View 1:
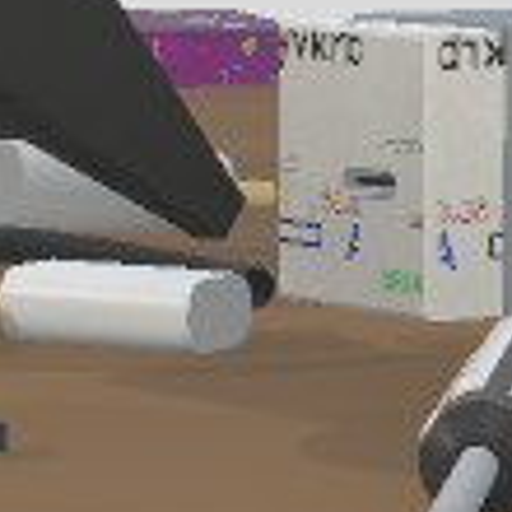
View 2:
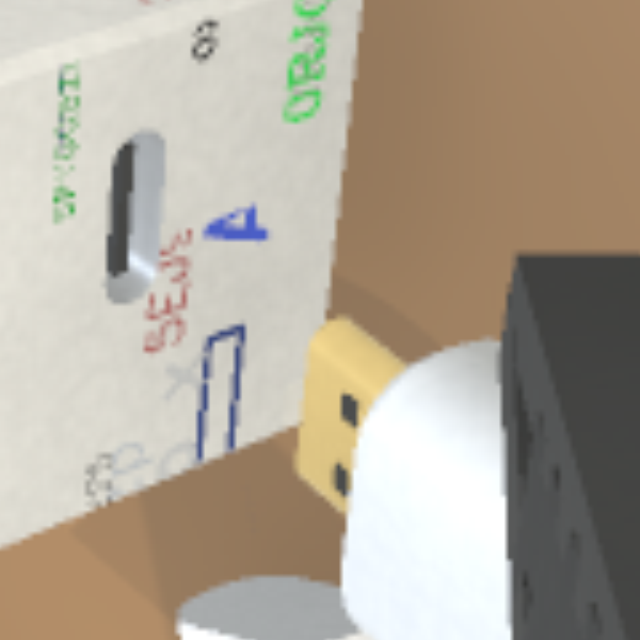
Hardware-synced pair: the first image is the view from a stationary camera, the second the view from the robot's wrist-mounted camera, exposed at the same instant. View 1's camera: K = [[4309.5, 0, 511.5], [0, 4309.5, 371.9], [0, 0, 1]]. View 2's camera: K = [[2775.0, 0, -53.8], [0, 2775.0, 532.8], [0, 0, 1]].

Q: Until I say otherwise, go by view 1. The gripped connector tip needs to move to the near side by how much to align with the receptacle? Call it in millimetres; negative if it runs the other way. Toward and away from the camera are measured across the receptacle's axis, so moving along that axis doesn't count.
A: 2.9
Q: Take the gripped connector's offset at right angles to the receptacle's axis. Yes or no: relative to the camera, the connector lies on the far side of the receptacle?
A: Yes
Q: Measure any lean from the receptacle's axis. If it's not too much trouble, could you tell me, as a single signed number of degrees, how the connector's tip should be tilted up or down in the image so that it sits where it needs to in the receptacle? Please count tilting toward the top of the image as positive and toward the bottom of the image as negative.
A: +5°
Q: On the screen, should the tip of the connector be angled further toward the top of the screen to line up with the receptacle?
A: Yes
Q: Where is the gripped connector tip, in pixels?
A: (254, 192)
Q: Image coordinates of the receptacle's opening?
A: (369, 183)
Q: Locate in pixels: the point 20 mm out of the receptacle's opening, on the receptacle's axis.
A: (210, 193)
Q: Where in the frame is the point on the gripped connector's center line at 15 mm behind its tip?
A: (131, 187)
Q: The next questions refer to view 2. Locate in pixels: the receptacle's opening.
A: (135, 218)
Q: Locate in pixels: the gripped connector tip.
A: (321, 397)
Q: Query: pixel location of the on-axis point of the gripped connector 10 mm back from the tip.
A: (470, 519)
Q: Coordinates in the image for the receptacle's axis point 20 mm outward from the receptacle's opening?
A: (443, 426)
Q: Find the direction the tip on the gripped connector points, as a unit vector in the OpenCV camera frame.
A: [-0.51, -0.53, 0.68]
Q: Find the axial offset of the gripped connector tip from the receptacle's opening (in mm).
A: 12.5
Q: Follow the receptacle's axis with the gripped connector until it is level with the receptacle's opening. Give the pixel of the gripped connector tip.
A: (140, 271)
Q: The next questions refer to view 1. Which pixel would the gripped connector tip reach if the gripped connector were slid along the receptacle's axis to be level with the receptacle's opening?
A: (351, 186)
